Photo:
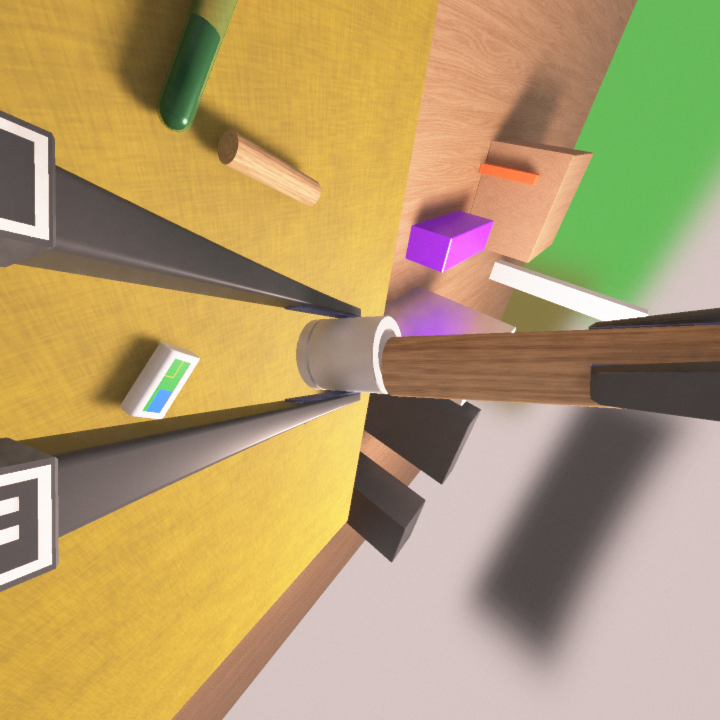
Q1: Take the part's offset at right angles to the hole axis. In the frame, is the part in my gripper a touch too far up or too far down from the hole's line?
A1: down
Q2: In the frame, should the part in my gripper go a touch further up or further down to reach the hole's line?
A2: up
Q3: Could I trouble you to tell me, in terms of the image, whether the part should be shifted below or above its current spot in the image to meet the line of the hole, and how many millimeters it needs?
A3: Above, 4.1 mm
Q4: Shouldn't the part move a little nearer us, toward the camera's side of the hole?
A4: No
